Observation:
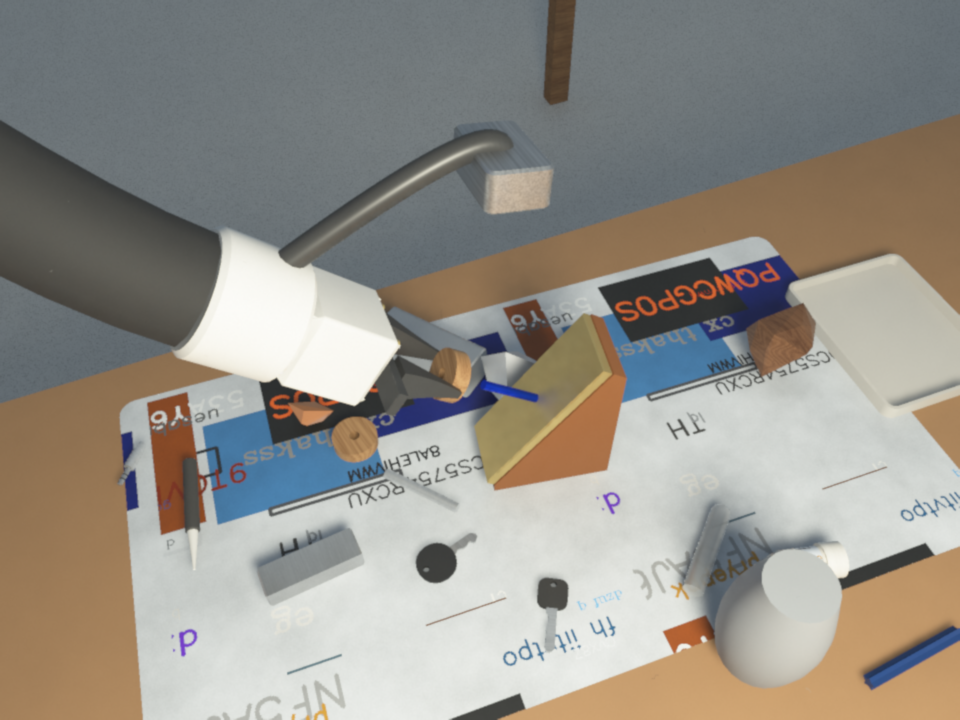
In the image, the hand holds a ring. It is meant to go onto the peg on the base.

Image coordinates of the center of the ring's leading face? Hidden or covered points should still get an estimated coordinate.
[456, 377]
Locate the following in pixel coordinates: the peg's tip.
[483, 384]
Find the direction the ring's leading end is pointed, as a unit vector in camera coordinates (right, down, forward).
[0.81, 0.22, 0.54]
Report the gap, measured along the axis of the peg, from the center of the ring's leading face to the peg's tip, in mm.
20.4 mm
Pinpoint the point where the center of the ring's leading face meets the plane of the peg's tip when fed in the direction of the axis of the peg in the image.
[483, 384]
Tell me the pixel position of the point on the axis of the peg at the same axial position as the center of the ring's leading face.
[456, 377]
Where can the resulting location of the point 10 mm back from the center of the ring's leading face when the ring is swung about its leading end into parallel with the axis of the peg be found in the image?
[442, 373]
